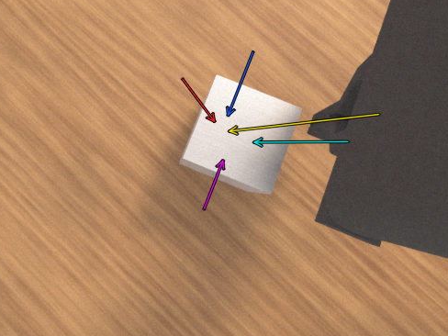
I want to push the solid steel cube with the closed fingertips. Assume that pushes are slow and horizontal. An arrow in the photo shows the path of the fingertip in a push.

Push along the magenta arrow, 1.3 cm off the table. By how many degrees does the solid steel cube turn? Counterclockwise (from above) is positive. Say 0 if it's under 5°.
0
